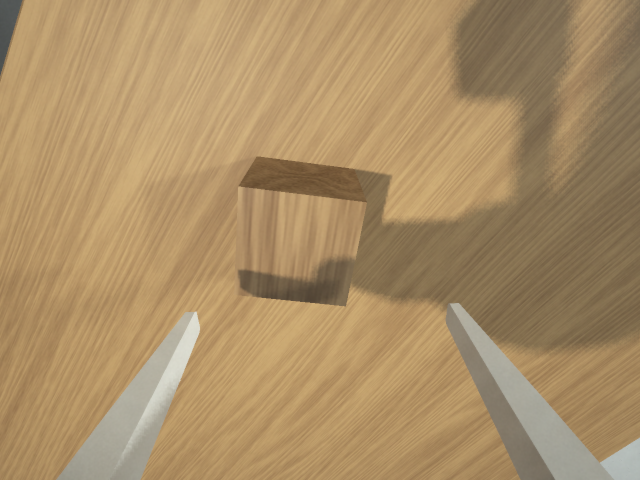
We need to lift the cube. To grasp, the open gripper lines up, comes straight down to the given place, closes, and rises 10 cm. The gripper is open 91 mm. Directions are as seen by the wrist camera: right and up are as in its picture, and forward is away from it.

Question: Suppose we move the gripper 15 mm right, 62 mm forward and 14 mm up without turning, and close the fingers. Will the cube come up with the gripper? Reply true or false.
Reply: false
